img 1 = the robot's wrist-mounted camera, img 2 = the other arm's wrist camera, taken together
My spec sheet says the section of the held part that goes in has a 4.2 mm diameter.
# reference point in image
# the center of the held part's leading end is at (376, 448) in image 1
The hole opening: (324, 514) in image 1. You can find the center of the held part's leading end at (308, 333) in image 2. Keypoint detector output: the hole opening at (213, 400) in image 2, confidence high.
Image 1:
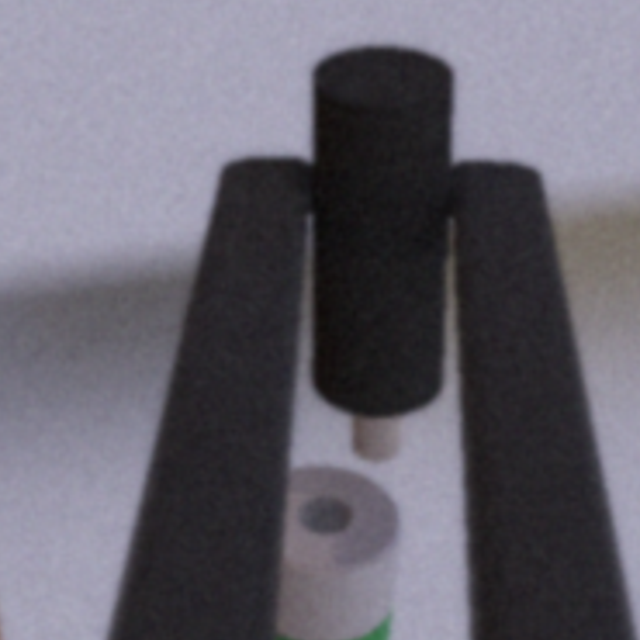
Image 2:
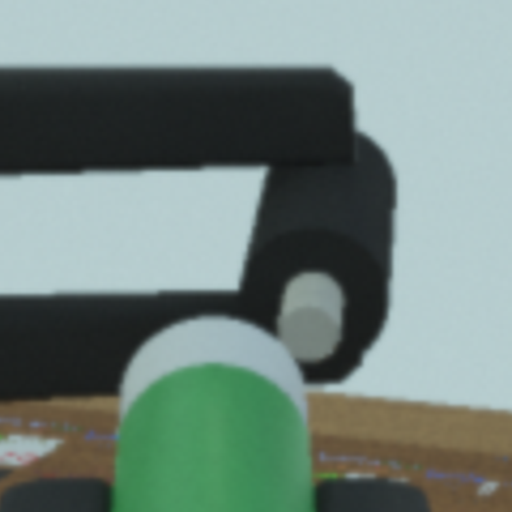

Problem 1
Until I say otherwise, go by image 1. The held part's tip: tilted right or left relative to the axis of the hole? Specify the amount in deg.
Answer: right, 4 degrees

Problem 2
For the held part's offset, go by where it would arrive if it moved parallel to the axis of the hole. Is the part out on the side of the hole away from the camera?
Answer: Yes

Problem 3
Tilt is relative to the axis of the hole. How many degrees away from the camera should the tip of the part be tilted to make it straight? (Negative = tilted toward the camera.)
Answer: 5°

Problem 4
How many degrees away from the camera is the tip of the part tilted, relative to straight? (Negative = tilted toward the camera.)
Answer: -5°
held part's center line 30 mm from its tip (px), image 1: (382, 116)
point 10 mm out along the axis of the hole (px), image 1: (333, 415)
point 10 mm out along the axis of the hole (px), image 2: (213, 339)
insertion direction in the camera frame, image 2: [0.00, 0.42, -0.91]
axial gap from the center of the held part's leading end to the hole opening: 1.5 mm
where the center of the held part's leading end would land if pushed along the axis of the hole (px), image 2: (309, 342)
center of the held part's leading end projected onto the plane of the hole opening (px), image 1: (374, 462)

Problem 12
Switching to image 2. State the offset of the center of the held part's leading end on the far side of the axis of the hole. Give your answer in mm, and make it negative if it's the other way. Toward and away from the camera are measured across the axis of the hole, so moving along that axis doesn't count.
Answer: -4.0

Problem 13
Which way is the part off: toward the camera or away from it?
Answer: Toward the camera, 4.0 mm.
